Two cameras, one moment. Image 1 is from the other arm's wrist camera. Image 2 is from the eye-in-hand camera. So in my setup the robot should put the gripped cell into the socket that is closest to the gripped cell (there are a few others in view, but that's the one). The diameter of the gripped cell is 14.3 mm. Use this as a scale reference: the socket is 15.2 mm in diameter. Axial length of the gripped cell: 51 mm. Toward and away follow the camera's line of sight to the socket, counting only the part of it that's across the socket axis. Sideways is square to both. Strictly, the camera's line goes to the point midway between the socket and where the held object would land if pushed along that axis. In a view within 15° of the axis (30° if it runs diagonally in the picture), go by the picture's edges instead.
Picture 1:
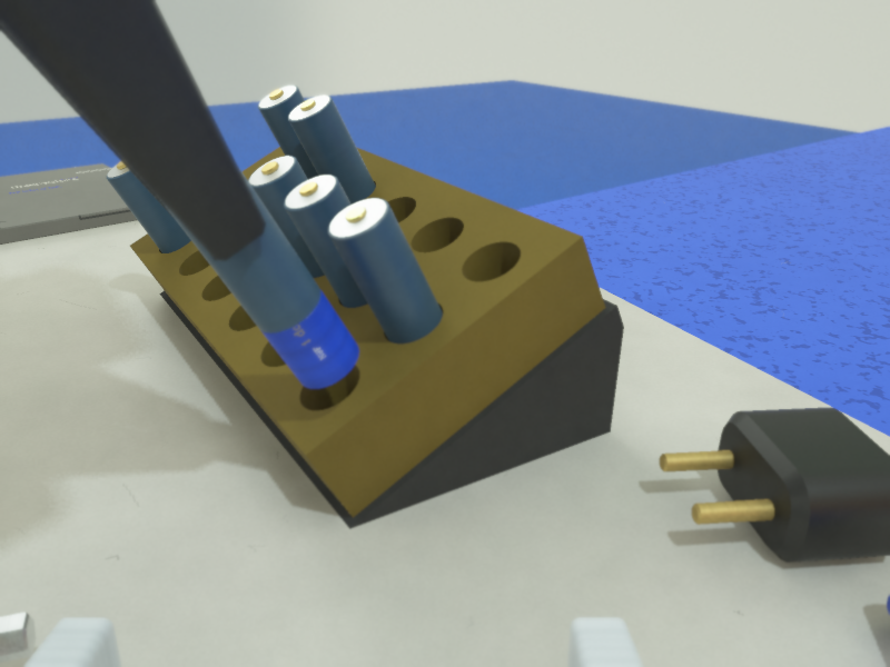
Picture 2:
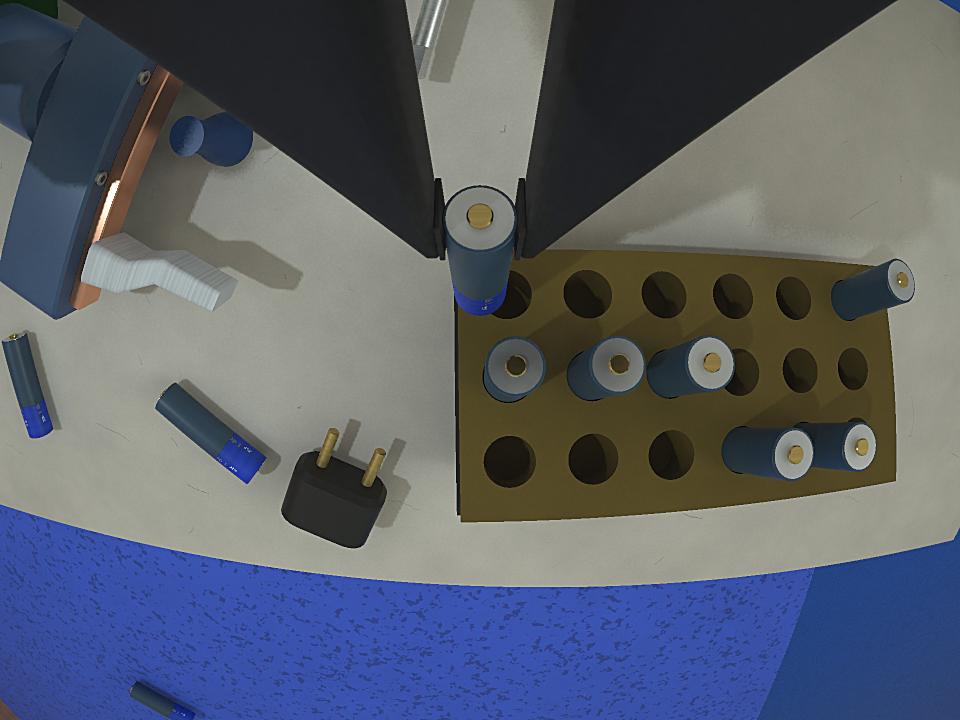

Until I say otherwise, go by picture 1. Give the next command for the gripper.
Move the gripped cell 3 mm left and 8 mm away from the camera. Then push it straight in.
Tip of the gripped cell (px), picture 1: (329, 364)
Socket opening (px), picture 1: (329, 385)
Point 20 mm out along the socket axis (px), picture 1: (286, 321)
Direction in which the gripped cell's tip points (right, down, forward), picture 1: [0.39, 0.69, 0.62]
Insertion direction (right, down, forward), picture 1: [0.36, 0.71, 0.61]
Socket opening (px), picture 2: (506, 294)
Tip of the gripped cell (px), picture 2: (479, 291)
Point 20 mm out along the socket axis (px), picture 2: (510, 276)
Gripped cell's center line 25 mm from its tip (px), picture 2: (479, 261)
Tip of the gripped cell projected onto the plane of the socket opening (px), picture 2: (479, 299)
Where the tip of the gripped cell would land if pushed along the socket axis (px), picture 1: (350, 396)
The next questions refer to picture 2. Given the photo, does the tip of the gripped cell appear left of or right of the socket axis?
Left
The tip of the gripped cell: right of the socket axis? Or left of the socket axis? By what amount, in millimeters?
8 mm left
